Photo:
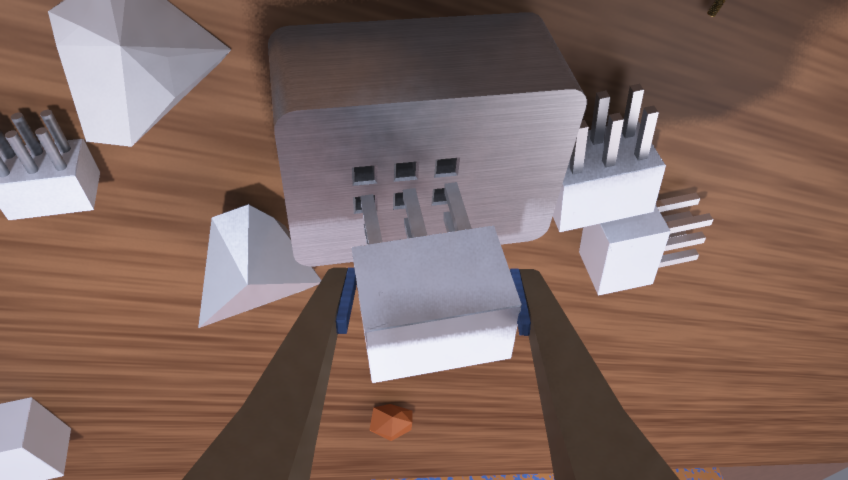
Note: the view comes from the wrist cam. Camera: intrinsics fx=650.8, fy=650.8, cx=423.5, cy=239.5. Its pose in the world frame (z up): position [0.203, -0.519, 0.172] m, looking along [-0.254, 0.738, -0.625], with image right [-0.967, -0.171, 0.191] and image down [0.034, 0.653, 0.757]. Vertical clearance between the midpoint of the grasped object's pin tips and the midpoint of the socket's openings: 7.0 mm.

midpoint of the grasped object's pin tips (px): (409, 207)
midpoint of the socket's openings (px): (405, 186)
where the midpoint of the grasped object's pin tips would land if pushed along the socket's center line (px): (405, 190)

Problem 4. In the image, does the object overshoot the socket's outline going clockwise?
No.

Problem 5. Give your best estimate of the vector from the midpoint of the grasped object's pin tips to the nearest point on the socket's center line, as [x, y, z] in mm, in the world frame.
[0.2, -1.8, 0.0]

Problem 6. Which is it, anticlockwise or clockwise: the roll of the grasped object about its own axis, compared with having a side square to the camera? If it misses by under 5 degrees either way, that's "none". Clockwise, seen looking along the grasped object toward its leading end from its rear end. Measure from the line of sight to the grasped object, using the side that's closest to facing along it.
clockwise

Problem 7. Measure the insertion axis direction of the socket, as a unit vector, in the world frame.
[0.00, 0.00, -1.00]

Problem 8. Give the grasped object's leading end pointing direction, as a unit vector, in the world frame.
[0.00, 0.00, -1.00]

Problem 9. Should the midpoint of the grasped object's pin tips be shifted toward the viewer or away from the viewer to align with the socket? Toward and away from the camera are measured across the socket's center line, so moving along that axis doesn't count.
toward

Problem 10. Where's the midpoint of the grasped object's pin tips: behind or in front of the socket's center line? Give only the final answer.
behind
